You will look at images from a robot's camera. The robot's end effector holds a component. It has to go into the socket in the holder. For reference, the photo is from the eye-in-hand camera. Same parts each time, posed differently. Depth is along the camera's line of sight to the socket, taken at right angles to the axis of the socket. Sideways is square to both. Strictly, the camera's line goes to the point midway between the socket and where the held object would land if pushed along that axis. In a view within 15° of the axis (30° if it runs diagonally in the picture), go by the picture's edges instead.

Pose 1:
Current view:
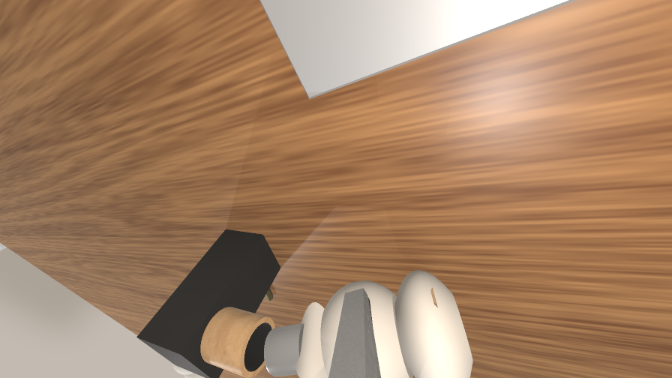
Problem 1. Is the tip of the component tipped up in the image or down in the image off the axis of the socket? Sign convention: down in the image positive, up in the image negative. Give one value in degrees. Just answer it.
19
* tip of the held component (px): (274, 351)

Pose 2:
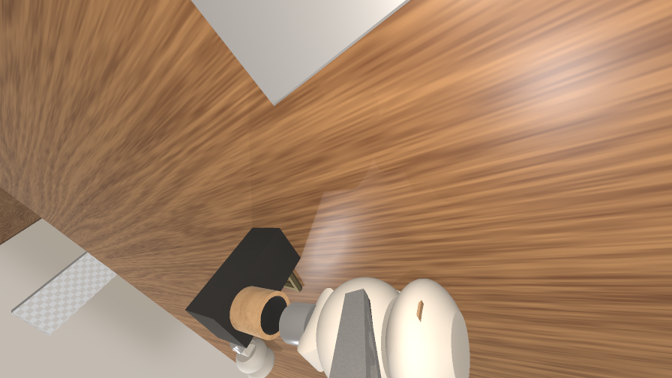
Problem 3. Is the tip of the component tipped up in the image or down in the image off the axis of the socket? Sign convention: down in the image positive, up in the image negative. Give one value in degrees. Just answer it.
4
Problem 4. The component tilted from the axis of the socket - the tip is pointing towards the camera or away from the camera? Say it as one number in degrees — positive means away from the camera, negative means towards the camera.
4
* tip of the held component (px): (292, 322)

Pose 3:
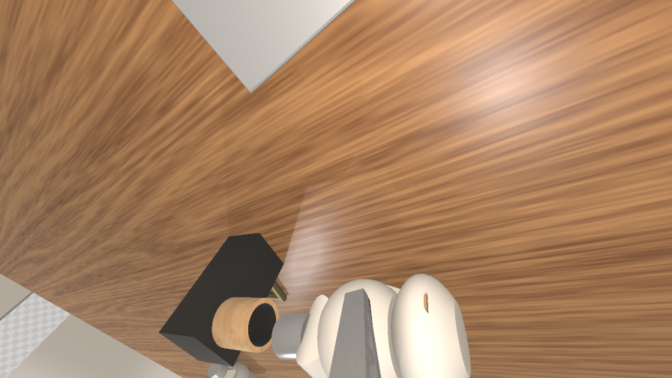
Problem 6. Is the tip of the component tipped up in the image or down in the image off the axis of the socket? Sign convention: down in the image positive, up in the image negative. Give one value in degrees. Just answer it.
4
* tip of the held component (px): (284, 335)

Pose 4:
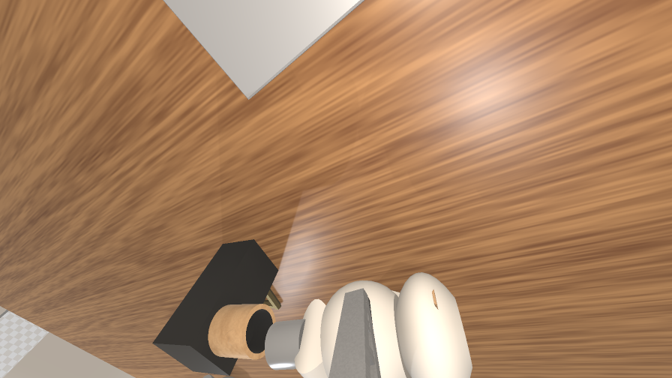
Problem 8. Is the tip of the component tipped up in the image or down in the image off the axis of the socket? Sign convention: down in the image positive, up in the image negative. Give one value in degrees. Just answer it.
6
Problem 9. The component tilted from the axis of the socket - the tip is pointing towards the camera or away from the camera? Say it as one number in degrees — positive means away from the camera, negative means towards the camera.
-7
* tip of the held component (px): (275, 345)

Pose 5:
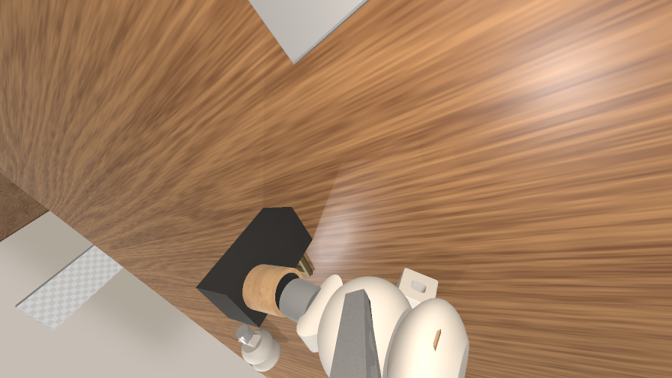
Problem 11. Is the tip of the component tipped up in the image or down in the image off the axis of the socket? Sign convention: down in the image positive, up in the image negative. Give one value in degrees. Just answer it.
-10
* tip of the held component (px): (292, 296)

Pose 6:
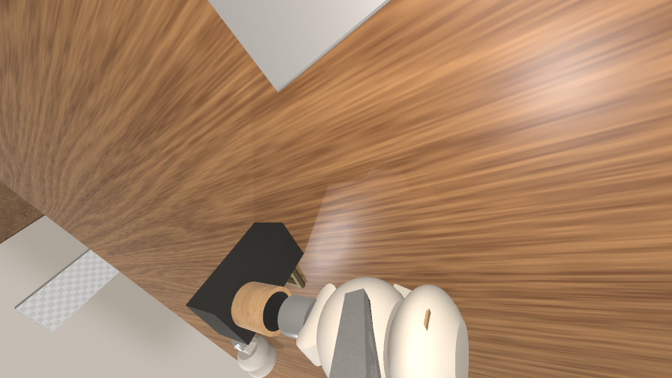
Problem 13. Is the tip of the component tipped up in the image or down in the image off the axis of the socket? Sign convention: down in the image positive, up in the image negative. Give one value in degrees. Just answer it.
0
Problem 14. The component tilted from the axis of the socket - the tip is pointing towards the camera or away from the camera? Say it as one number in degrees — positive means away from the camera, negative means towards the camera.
0
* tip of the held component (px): (290, 314)

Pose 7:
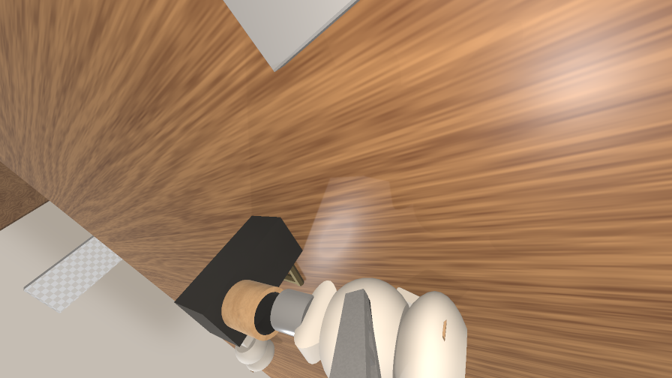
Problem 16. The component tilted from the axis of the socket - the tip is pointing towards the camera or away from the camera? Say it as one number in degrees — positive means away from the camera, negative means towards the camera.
-11
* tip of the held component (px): (282, 308)

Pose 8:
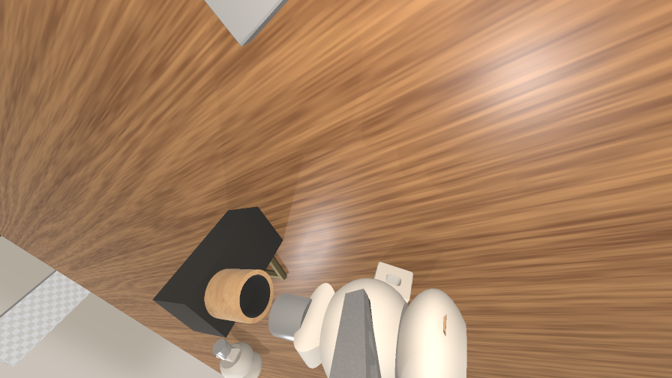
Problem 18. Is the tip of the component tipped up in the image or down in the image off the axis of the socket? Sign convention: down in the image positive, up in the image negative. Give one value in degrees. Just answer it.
-5
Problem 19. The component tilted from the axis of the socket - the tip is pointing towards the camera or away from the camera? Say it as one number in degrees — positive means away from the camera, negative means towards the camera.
-10
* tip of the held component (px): (280, 313)
